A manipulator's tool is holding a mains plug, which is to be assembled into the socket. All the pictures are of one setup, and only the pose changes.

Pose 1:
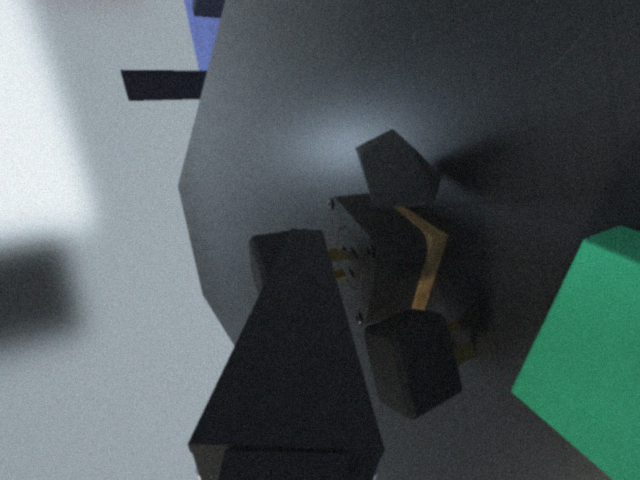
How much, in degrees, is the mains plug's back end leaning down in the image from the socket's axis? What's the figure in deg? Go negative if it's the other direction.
0.0
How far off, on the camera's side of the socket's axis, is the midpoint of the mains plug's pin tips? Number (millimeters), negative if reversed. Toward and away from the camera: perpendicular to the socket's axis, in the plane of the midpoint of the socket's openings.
0.0
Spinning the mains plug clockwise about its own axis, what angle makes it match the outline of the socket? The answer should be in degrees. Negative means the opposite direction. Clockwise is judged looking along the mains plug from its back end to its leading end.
0.0
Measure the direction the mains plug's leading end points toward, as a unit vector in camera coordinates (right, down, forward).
[0.94, -0.14, 0.32]

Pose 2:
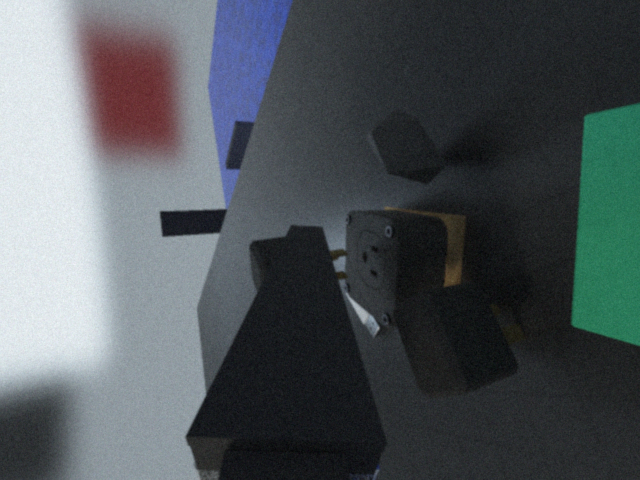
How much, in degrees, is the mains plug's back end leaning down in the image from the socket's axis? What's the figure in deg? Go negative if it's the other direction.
5.0
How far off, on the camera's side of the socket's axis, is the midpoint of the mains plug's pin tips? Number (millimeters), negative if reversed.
-5.4
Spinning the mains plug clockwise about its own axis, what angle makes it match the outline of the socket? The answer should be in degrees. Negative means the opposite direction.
-8.9
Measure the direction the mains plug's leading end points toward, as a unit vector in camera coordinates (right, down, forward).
[0.94, -0.14, 0.32]

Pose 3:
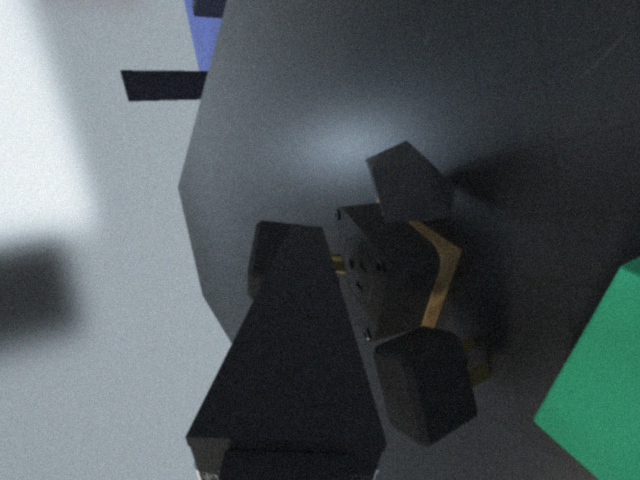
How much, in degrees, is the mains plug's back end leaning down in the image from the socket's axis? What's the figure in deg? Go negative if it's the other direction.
-15.9
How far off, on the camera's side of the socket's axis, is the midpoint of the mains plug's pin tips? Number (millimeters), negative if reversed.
-3.3
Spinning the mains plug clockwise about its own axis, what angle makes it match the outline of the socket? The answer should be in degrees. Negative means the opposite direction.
-14.8
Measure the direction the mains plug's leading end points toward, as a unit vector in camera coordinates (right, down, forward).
[0.99, 0.11, 0.12]

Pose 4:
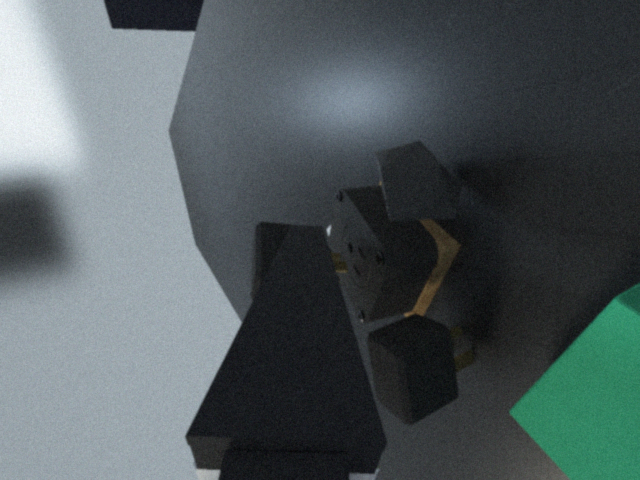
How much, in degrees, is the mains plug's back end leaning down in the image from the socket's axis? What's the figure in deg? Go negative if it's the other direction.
-13.0
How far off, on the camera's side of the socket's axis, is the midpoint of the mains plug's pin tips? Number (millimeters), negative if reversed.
-5.0
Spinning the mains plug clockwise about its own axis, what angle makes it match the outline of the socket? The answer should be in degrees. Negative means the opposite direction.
-6.4
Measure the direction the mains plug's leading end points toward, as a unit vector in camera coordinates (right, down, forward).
[0.96, 0.08, 0.27]

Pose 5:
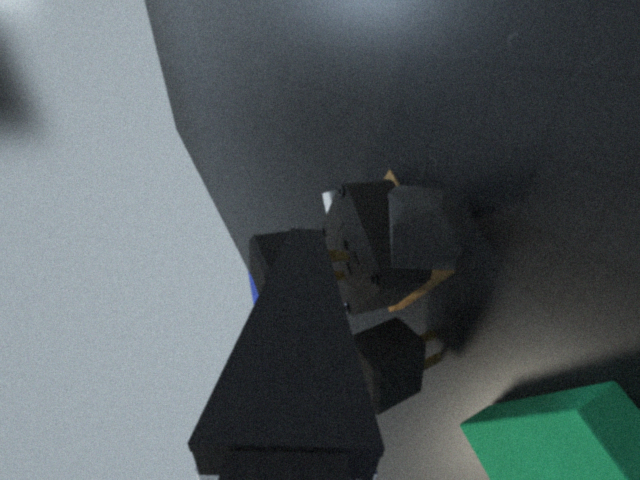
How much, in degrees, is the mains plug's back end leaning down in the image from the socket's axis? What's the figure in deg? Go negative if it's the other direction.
-0.7
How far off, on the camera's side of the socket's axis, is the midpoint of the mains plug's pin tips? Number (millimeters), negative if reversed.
-6.0
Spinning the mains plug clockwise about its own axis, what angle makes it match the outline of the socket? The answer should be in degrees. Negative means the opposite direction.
28.8
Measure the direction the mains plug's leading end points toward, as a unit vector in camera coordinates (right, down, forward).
[0.92, -0.12, 0.37]

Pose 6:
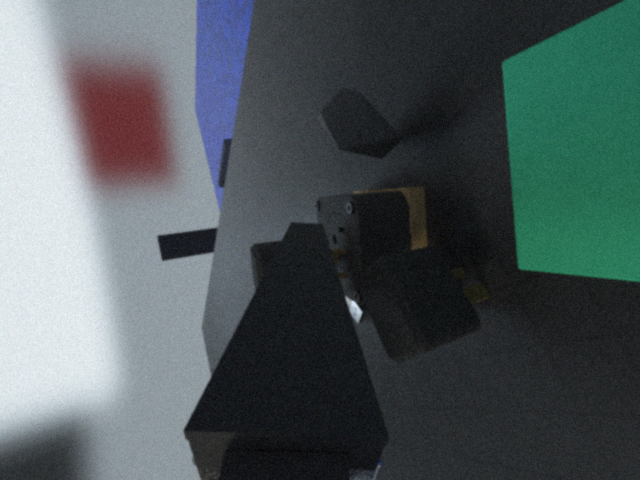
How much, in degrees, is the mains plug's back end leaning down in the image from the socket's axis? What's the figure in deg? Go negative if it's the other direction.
-1.5
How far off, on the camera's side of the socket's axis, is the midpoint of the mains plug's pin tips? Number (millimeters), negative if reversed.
1.3
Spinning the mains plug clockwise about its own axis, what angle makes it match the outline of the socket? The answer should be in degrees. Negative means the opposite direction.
-2.1
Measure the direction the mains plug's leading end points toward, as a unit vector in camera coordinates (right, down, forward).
[0.96, -0.12, 0.27]

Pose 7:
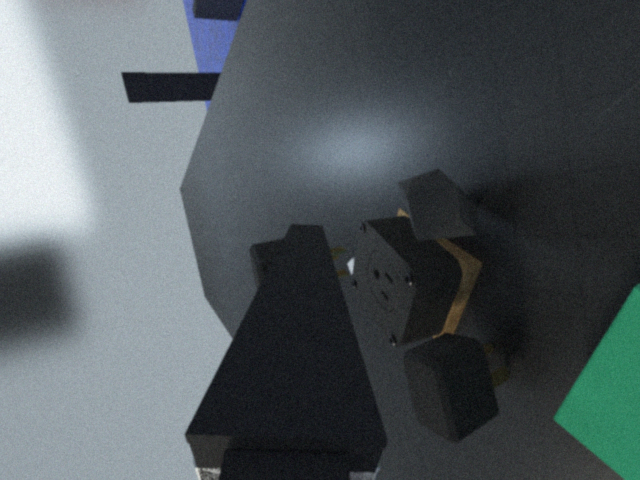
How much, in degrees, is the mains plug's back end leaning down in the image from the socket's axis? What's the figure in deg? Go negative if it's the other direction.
1.9
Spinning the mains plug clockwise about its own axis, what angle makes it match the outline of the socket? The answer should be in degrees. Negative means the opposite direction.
17.8
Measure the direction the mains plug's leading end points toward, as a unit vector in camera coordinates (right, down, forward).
[0.94, -0.19, 0.27]

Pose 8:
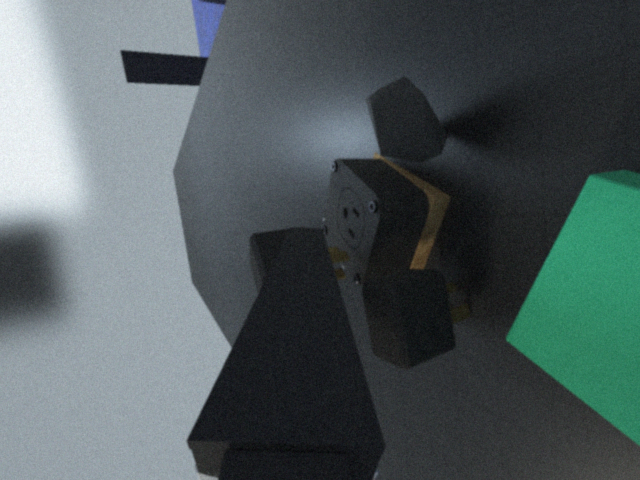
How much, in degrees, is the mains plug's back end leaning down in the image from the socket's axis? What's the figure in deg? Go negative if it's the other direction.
3.0
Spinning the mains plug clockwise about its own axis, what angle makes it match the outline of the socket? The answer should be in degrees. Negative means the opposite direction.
-5.1
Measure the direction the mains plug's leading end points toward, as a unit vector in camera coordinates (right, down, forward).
[0.94, -0.14, 0.32]
